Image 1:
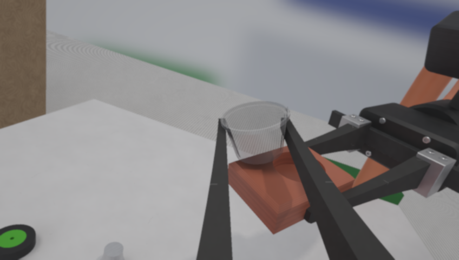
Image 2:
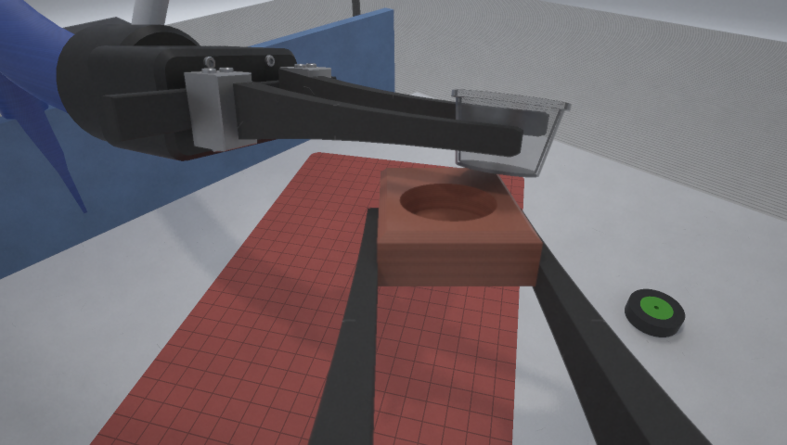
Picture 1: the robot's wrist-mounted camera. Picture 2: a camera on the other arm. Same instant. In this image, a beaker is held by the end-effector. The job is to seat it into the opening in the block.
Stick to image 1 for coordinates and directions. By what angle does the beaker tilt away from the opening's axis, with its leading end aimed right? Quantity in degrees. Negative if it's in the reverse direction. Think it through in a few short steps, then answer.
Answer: Leading end at x=258, y=150
20 mm back along its center line: x=255, y=119
If it were straight, that would be at x=263, y=119
The difference has a component of 8.2 px left
At about 1.84 px/mm, that's 8.2 / 1.84 = 4.5 mm
Its back end leans asin(4.5 / 20) = 13° that way, so its leading end points right
So: 13
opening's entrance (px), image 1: x=298, y=166
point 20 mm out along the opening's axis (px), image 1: x=306, y=135
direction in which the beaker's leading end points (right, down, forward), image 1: [0.16, 0.87, 0.47]
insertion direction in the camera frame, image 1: [-0.07, 0.87, 0.49]
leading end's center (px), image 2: x=496, y=169
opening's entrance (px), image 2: x=447, y=200
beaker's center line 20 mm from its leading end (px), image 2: x=508, y=107
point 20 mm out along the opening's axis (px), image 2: x=452, y=136
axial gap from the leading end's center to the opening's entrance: 4.6 mm
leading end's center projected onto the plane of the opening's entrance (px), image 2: x=495, y=182
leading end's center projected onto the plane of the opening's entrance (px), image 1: x=258, y=156
